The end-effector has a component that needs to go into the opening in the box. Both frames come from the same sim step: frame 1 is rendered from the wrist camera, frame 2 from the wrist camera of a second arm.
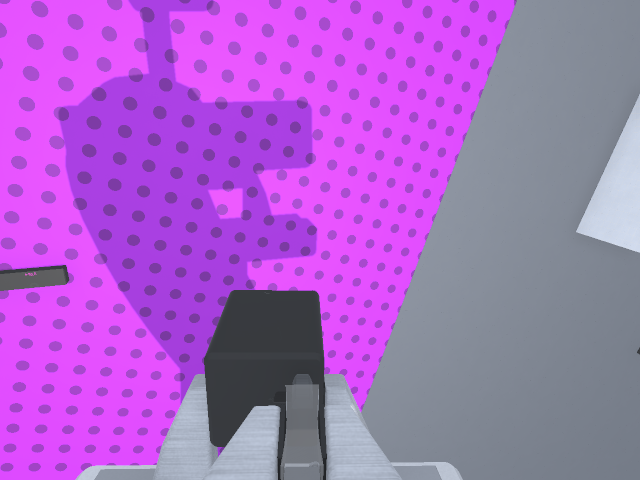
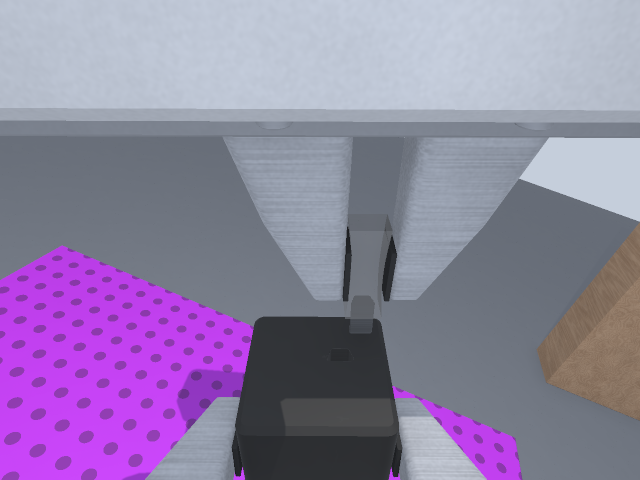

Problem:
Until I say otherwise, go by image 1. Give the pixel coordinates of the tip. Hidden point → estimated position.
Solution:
[302, 378]
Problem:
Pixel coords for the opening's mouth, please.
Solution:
[283, 397]
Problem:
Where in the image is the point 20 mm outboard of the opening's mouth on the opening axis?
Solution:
[279, 453]
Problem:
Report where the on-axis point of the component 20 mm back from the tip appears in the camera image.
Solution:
[302, 433]
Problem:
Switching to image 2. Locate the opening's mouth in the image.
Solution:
[340, 354]
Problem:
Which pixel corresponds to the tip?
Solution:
[360, 329]
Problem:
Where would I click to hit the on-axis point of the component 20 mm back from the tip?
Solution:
[365, 267]
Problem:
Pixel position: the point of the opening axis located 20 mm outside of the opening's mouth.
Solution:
[343, 292]
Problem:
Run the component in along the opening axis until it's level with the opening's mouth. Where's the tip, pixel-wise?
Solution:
[359, 332]
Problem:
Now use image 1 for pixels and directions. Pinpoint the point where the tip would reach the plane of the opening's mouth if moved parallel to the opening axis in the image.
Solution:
[302, 375]
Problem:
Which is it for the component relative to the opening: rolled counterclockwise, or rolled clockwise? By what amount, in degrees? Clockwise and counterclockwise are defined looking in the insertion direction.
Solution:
0.6 degrees counterclockwise
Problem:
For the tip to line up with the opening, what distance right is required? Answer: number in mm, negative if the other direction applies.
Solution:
-5.2
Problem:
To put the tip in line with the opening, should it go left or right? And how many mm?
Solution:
5.2 mm left
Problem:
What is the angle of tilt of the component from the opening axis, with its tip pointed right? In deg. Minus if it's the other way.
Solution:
0.0
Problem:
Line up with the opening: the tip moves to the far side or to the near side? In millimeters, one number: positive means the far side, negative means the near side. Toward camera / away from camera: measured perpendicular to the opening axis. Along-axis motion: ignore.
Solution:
7.6
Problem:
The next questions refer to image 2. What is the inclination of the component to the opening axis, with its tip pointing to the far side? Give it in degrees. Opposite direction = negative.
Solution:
0.0
